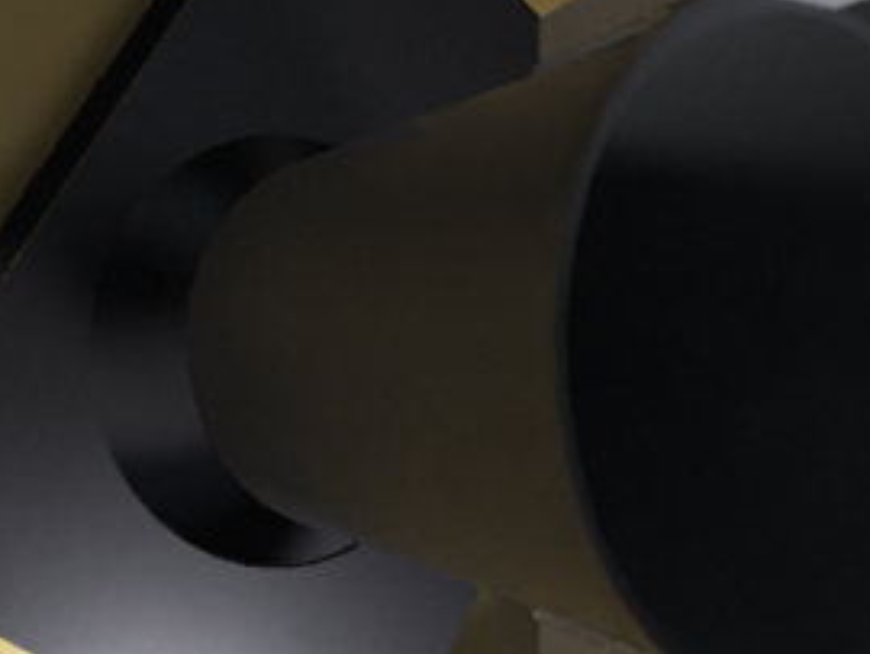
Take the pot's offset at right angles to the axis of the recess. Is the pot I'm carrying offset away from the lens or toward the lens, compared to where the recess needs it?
It's offset away from the lens.
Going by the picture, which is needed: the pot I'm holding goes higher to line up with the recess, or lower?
lower
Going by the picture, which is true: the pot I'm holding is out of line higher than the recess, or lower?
higher
